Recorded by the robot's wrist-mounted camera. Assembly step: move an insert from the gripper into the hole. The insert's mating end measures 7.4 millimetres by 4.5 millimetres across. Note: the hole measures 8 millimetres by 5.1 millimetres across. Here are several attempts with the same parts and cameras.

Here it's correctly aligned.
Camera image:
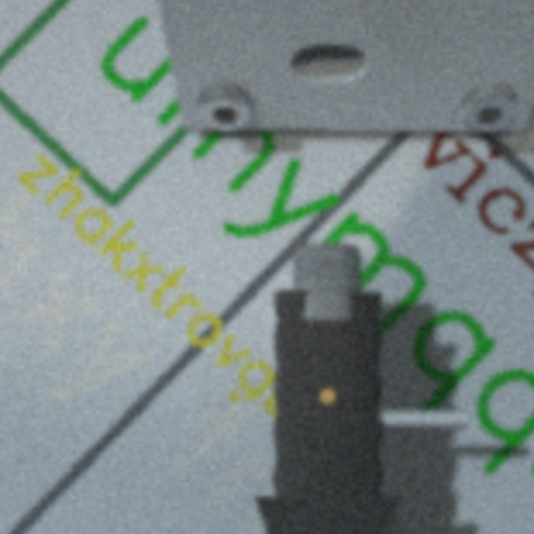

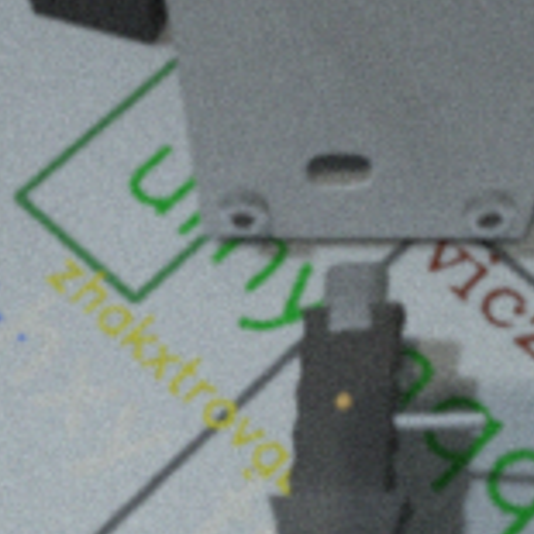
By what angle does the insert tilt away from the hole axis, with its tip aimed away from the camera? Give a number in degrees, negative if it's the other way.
-3
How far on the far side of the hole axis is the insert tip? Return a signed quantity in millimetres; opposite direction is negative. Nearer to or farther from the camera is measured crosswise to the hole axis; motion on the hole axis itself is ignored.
-0.7

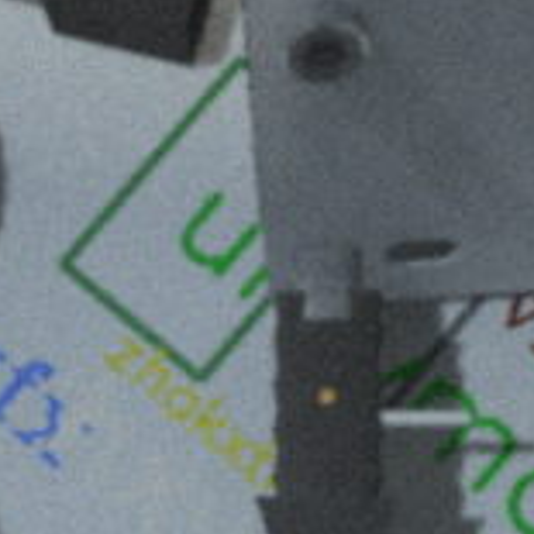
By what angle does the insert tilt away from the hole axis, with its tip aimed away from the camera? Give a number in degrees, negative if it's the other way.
1
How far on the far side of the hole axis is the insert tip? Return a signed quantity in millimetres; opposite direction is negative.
-3.0
